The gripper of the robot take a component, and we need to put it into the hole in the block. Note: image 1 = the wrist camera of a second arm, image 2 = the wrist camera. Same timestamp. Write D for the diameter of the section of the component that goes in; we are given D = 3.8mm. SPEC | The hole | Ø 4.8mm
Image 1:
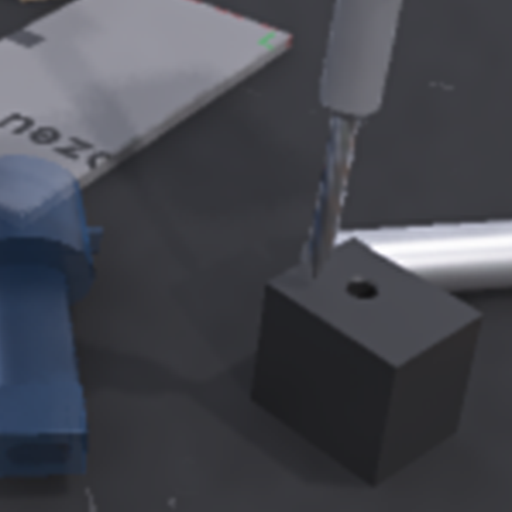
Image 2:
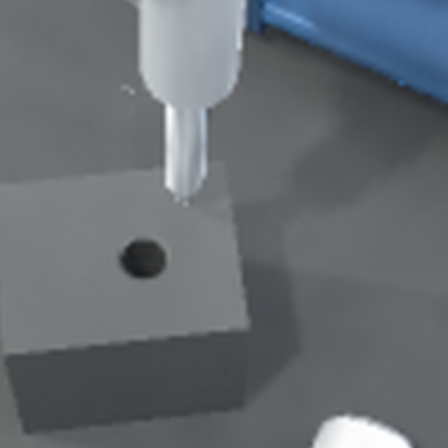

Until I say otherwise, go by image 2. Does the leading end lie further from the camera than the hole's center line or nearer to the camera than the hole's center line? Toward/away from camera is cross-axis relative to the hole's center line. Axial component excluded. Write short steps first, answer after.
Image 2: leading end at (183, 201), hole at (143, 256)
Image 1: leading end at (315, 278), hole at (362, 287)
Let g be the gap along the axis, d the offset away from image 2's camera, and s the offset to the right in image 2
s ≈ 4.5 mm
In image 2 it looks 5.7 mm out along the axis: 0.45 g + 0.89 d - 0.03 s = 5.7
In image 1 it looks 0.2 mm out along the axis: 0.82 g - 0.44 d + 0.36 s = 0.2
Solving: g = 1.4 mm, d = 5.8 mm
So: Further
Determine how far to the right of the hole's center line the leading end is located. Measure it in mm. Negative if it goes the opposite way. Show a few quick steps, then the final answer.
Leading end at (183, 201), hole at (143, 256)
Gap along the axis ≈ 1.4 mm
Pushed straight in, it lands at (183, 207)
Its miss has a component of 41.8 px to the right
Scale that way ≈ 9.31 px/mm
Offset = 41.8 / 9.31 = 4.5 mm
So: 4.5
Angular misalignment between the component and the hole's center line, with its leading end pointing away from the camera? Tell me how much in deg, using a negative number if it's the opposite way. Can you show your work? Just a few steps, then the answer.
Leading end at (183, 201)
30 mm back along its center line: (190, 65)
If it were straight, that would be at (179, 41)
The difference has a component of 23.5 px nearer to the camera
At about 9.22 px/mm, that's 23.5 / 9.22 = 2.5 mm
Its tail end leans asin(2.5 / 30) = 5° that way, so its leading end points further from the camera
So: 5
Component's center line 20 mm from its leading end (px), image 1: (337, 161)
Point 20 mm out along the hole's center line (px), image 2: (137, 162)
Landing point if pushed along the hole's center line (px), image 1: (314, 285)
